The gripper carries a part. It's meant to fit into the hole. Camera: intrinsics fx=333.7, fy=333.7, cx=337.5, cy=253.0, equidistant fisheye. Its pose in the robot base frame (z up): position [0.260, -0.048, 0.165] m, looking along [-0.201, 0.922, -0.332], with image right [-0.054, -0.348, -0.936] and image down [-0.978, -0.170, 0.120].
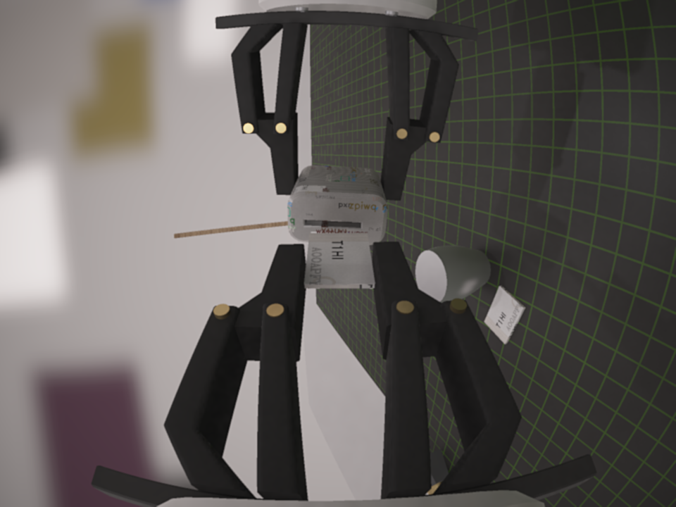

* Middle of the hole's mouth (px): (332, 224)
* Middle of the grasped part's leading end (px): (338, 234)
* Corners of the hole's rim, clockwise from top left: (304, 220), (361, 222), (361, 228), (304, 226)
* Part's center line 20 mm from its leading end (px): (339, 264)
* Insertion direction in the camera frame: [0.03, -0.51, 0.86]
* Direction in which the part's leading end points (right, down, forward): [-0.01, -0.59, 0.81]
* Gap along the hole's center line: 7 mm
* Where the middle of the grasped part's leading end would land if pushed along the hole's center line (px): (338, 227)

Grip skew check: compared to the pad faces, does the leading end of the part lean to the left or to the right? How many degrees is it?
0°

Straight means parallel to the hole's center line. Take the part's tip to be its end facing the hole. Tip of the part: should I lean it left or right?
Right.

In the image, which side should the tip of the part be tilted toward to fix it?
Right

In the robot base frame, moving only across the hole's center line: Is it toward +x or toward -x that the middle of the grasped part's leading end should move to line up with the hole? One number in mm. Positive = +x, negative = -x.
2

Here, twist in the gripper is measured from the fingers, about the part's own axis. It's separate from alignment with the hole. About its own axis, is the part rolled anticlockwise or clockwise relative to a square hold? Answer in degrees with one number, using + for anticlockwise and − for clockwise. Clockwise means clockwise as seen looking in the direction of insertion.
-1

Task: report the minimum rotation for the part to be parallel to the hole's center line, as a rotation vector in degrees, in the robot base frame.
[-2, 3, 5]

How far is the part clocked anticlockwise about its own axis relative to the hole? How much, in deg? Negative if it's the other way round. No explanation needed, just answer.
2

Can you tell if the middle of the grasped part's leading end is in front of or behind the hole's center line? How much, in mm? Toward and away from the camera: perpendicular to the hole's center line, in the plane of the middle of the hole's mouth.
1 mm behind

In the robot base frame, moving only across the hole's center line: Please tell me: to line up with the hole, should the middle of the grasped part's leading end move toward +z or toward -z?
+z

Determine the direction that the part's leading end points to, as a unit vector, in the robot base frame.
[0.42, 0.85, -0.33]

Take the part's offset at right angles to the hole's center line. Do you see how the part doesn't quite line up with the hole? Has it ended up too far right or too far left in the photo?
It's ended up too far right.

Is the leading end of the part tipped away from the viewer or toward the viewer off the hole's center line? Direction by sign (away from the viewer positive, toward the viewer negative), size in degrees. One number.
-6

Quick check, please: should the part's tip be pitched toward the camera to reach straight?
No
